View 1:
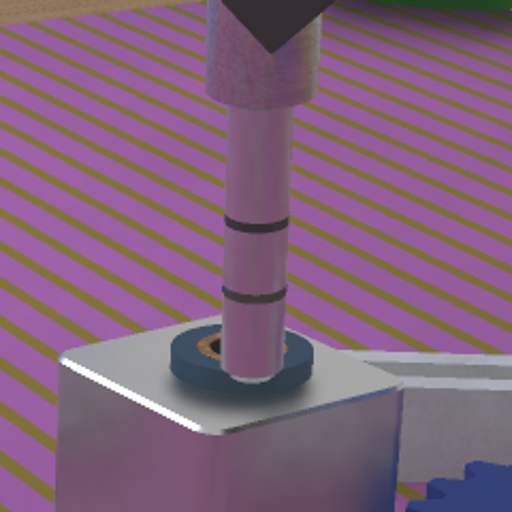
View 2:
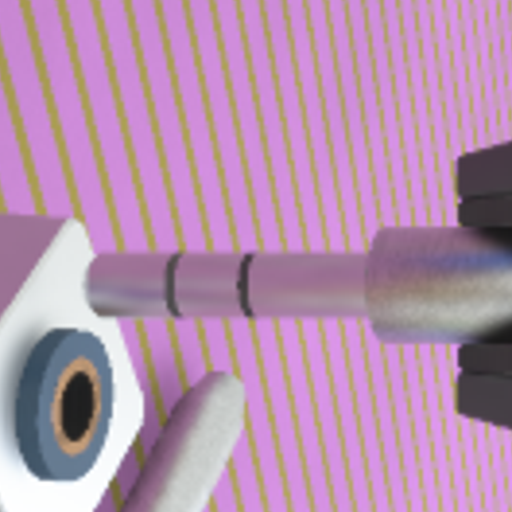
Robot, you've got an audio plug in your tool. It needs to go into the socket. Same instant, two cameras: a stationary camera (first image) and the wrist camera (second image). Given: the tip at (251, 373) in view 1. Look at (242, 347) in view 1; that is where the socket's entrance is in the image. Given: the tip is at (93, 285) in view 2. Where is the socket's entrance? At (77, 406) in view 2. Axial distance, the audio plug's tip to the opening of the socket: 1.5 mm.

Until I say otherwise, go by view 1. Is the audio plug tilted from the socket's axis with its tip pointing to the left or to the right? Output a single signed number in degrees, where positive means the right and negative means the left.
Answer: 1.0
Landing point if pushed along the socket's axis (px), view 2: (79, 284)
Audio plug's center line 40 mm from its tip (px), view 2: (487, 285)

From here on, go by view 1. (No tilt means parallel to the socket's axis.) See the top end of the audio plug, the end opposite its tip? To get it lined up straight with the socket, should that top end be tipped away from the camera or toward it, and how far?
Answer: Away from the camera, 4.1 degrees.

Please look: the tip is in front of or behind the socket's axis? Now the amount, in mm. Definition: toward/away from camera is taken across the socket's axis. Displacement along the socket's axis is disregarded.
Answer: In front, 12.0 mm

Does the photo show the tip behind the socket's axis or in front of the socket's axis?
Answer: In front
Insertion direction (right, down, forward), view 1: [0.00, 0.90, 0.43]
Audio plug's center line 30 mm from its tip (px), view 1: (261, 90)
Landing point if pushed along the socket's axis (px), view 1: (250, 387)
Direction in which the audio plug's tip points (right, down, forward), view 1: [0.03, 0.87, 0.49]
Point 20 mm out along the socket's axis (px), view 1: (252, 163)

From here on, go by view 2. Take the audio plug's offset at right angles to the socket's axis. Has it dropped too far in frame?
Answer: No
